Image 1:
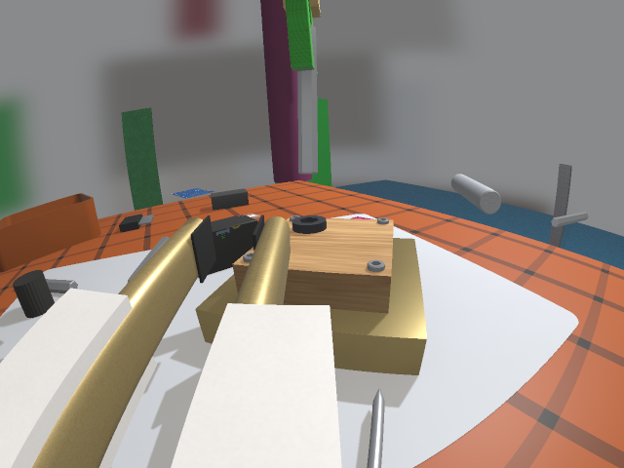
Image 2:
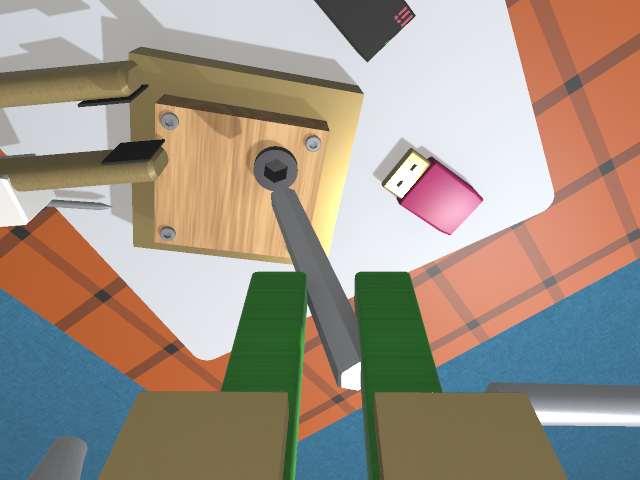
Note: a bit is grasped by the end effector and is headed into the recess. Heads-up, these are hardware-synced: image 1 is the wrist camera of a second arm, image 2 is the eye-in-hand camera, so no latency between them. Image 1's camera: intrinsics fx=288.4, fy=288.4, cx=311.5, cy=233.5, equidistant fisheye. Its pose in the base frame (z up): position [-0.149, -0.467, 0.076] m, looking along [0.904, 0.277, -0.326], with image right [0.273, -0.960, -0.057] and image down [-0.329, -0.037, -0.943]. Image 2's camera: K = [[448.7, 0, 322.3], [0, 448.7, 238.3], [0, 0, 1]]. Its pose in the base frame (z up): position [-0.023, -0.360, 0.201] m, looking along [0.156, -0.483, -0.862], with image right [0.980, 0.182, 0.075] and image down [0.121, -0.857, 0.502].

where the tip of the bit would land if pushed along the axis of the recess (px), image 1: (311, 218)

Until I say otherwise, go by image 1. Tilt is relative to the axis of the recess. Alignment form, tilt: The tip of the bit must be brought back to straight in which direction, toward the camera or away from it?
The tip must be brought back 10° away from the camera.

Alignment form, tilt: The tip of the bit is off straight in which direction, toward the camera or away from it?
The tip is off straight by 10° toward the camera.

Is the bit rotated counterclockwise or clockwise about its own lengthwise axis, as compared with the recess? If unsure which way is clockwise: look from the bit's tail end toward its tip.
counterclockwise
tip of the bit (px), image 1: (308, 173)

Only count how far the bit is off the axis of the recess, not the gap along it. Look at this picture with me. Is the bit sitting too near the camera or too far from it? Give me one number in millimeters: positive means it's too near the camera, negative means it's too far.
-3 mm

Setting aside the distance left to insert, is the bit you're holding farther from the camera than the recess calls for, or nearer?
Farther
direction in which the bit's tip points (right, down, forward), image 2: [-0.26, -0.51, 0.82]
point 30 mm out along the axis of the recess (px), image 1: (305, 159)
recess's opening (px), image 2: (275, 171)

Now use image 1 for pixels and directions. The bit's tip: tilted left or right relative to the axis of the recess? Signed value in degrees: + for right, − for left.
-3

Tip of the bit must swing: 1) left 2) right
2
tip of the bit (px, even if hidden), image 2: (282, 197)
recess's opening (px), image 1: (309, 220)
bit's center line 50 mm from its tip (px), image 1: (307, 77)
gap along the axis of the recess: 23 mm
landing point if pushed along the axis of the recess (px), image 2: (282, 172)
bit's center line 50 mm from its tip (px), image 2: (319, 282)

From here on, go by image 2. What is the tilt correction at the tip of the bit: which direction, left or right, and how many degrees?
Right, 11°

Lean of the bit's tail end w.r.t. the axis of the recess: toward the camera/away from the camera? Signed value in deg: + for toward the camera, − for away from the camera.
-1
